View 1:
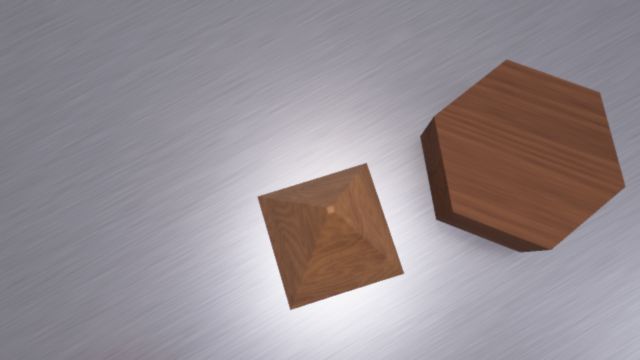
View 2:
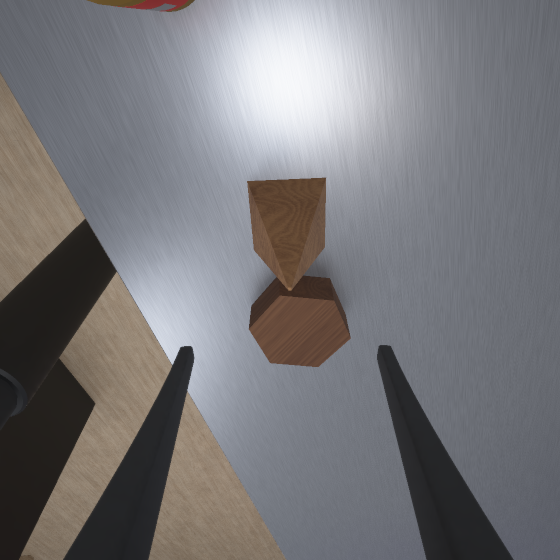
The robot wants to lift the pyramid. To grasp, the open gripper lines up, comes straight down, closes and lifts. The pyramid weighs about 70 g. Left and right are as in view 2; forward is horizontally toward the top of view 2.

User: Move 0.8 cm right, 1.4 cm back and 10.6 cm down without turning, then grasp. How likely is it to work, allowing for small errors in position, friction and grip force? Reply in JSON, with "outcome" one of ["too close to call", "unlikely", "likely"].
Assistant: {"outcome": "too close to call"}
